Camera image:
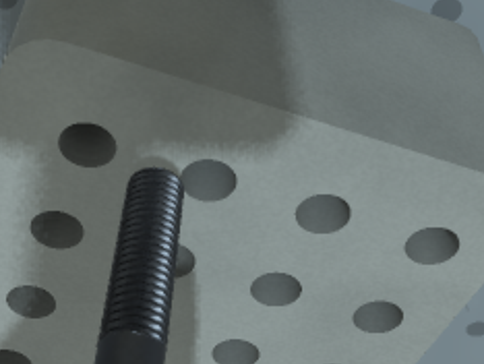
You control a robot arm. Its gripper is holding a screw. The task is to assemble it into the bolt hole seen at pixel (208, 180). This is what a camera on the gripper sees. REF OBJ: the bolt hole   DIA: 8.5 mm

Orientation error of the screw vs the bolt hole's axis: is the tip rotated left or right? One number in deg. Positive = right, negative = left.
1

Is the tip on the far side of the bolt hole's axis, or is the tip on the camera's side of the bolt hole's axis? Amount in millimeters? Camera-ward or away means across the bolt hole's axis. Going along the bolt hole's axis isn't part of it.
camera's side, 6.0 mm

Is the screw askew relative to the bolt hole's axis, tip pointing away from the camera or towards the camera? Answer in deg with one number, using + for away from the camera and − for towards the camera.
1

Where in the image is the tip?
(155, 187)

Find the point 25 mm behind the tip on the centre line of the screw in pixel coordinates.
(134, 330)

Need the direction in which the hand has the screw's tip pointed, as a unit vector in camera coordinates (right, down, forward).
[0.06, -0.62, 0.78]

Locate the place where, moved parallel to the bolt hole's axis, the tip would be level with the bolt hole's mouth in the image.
(160, 146)
